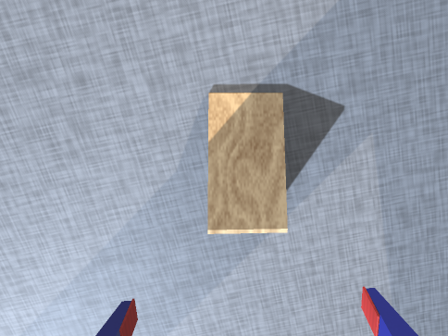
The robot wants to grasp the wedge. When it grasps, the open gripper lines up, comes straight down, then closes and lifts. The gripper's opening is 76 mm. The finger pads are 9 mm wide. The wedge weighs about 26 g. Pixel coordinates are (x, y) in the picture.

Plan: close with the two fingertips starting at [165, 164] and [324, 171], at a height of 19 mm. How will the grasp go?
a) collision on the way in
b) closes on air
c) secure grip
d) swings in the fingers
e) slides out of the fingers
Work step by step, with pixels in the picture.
Way in: clear.
The fingers overlap it by 6 mm from their tips.
Width at the pads: 36 mm
Once gripped, the pads press on it about 5° from head-on.
Weight: about 26 g
Center of mass: [246, 172], 5 mm horizontally from the middle of where it's gripped
The pads can hold that.
Answer: c
